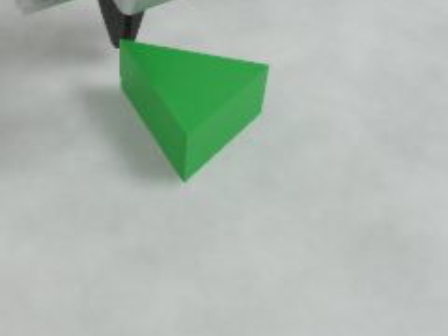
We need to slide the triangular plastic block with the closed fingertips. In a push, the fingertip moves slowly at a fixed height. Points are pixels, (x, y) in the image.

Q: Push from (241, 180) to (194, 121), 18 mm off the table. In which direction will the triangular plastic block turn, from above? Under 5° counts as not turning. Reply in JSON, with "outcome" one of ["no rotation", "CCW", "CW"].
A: {"outcome": "CW"}
